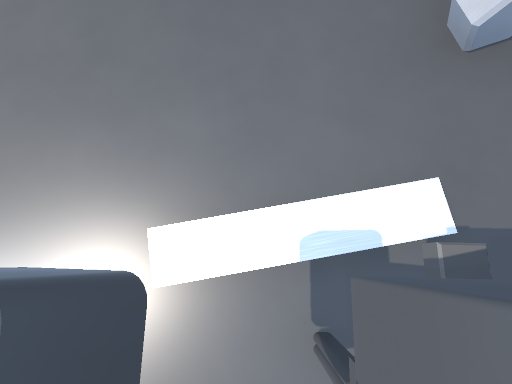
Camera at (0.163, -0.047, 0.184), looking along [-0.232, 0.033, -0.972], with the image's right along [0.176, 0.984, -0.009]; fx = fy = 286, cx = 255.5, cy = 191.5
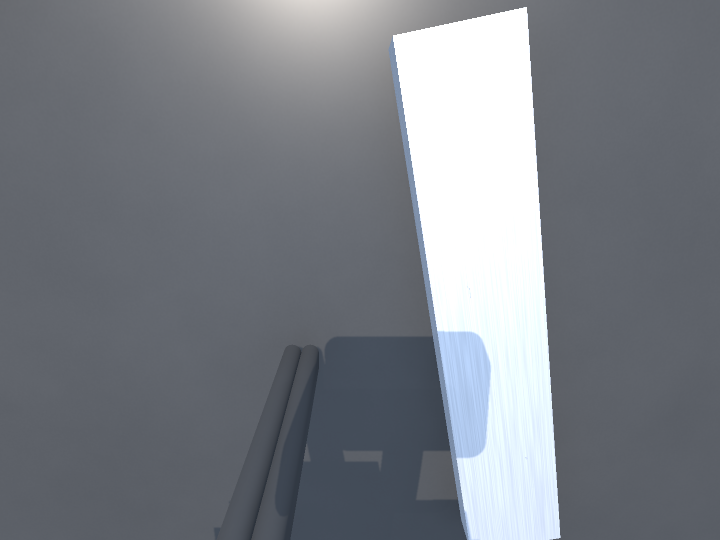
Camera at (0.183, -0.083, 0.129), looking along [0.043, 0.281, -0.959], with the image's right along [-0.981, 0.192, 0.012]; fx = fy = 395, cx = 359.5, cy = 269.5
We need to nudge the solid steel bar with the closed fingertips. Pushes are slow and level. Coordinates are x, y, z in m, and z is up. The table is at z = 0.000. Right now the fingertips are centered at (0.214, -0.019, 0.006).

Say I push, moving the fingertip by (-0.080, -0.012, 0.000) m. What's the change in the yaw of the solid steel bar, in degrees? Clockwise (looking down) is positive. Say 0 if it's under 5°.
23
